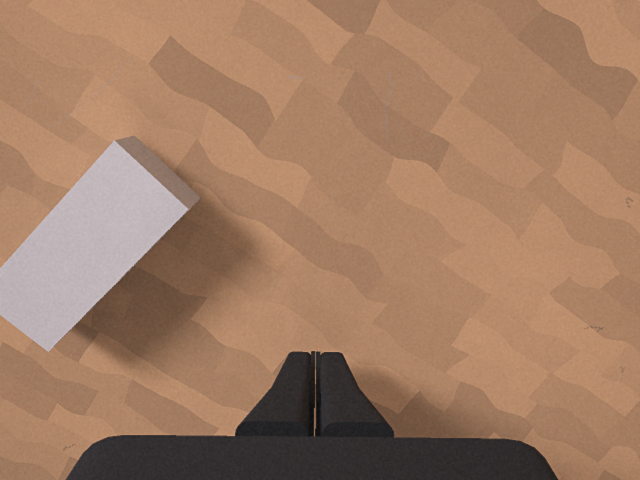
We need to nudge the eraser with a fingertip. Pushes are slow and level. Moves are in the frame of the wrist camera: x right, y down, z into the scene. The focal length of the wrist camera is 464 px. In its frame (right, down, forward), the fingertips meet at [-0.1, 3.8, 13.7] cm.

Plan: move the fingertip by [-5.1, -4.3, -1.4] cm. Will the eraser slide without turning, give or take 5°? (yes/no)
no
